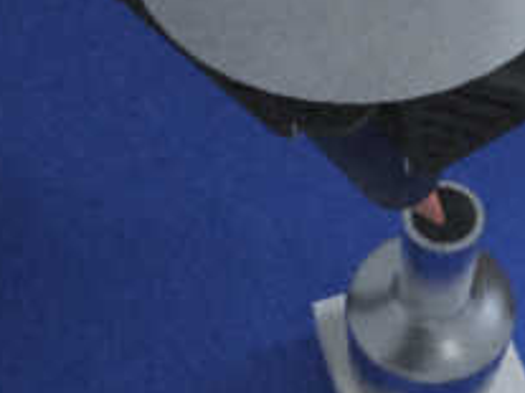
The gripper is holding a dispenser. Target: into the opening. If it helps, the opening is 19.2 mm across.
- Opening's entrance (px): [443, 214]
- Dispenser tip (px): [439, 220]
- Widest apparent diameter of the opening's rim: 67 px
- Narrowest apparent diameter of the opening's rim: 57 px
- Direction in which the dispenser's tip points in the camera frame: [0.27, 0.17, 0.95]
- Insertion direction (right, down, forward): [0.00, 0.43, 0.90]
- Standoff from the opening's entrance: 6.8 mm
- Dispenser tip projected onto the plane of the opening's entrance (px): [437, 232]

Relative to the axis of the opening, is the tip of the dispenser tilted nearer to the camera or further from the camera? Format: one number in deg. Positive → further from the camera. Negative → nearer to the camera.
+17.7

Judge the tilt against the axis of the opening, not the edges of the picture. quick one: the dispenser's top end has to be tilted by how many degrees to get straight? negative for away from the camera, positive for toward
-17.7°

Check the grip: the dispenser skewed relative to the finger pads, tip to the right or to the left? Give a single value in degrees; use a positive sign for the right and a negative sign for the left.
+10.0

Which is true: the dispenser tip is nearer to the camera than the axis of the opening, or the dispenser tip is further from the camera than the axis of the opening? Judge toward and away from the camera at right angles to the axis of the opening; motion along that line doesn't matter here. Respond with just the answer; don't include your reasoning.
Nearer

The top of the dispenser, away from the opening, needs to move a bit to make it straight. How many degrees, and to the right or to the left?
13.1° to the right

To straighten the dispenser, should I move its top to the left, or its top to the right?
Top to the right
